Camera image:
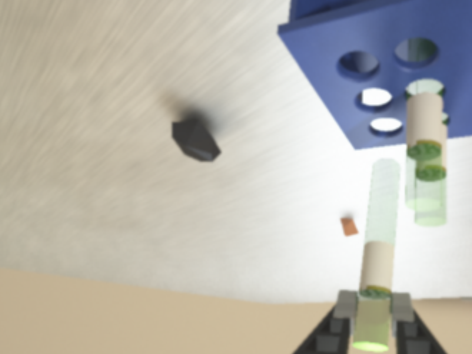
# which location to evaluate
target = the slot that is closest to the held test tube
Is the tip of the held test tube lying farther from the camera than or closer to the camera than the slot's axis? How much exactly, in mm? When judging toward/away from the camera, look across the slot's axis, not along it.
farther, 6.1 mm
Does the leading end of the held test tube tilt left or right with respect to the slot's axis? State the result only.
right
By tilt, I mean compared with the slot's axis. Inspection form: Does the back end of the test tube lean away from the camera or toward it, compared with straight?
The back end leans 10° toward the camera.
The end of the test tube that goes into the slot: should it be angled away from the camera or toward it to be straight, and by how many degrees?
Toward the camera, 10°
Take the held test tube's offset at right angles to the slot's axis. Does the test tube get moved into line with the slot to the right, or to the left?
left
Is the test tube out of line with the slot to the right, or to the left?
right
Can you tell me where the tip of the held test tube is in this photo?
[386, 165]
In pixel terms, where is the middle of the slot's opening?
[385, 128]
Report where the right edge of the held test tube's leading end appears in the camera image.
[399, 166]
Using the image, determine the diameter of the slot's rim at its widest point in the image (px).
32 px
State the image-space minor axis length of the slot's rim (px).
18 px
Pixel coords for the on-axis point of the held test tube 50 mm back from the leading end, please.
[378, 252]
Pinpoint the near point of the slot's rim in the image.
[386, 119]
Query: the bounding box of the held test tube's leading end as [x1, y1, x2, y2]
[373, 157, 399, 173]
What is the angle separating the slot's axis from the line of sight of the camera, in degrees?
59 deg
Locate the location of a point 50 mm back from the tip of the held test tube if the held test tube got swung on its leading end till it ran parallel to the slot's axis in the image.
[383, 258]
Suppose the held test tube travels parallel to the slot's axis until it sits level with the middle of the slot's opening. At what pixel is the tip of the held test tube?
[387, 135]
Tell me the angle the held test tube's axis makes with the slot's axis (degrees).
11 deg
